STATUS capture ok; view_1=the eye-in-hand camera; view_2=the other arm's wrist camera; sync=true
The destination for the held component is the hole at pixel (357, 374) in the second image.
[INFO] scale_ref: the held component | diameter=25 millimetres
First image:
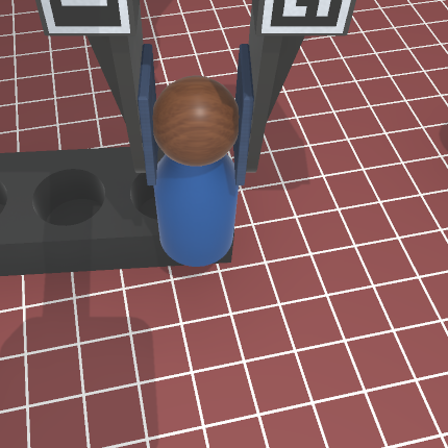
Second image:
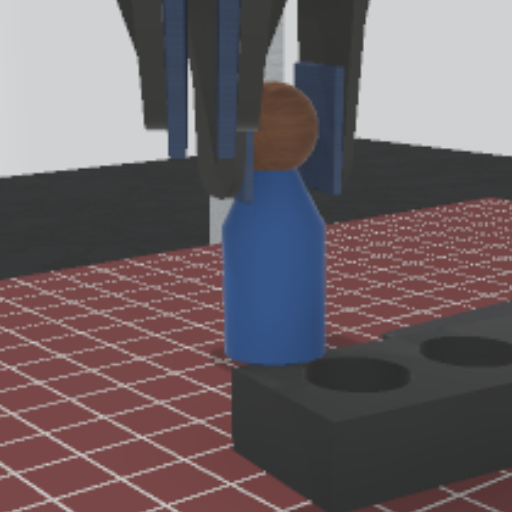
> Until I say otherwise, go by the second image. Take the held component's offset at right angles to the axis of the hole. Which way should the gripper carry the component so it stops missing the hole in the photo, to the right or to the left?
It should carry it to the right.
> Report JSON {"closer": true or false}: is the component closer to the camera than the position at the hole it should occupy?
{"closer": false}
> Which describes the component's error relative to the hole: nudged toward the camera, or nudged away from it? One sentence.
It's nudged away from the camera.
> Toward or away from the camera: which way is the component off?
Away from the camera
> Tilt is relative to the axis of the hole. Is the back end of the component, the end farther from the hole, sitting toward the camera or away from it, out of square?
Away from it
